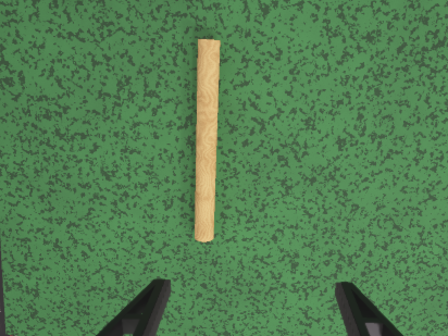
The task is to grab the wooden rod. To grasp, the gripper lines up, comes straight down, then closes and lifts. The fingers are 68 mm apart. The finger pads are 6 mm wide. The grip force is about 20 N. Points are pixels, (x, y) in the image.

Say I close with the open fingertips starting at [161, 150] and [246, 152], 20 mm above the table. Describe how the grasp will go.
The fingers miss it, and close on air.
